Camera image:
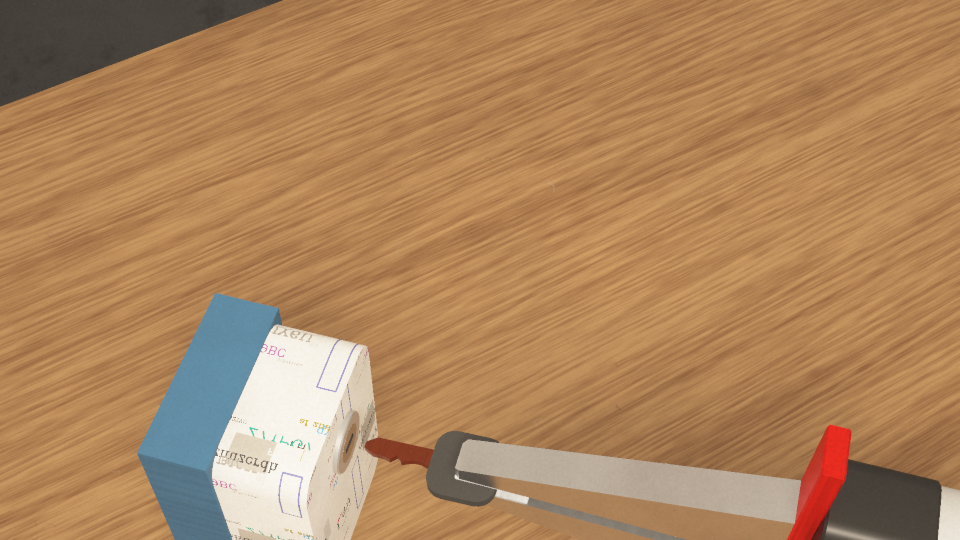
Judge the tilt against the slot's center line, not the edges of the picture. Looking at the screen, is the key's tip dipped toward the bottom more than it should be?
Yes
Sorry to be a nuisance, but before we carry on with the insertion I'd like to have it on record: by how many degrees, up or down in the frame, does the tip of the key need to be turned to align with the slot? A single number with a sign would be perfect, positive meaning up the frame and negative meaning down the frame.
+2°
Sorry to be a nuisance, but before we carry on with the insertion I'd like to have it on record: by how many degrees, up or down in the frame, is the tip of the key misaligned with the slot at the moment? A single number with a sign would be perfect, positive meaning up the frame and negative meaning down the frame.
-2°
